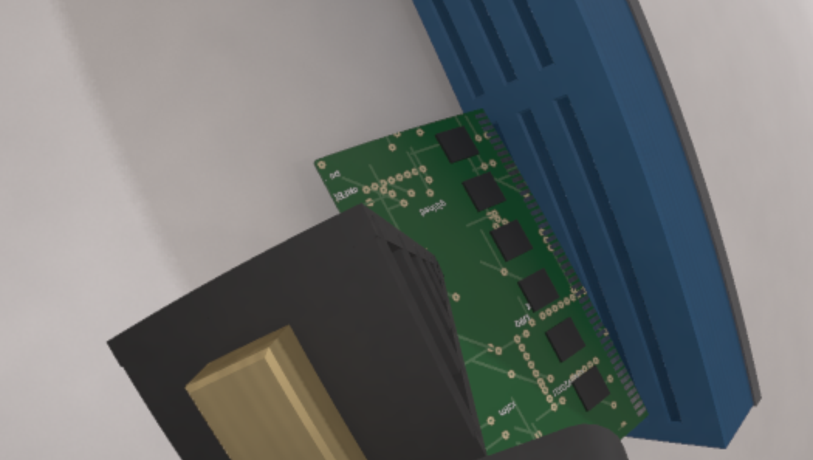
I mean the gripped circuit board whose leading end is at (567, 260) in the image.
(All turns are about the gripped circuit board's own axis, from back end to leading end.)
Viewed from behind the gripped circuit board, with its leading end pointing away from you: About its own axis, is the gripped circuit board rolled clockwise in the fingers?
no
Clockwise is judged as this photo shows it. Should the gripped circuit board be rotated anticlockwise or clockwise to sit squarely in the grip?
clockwise
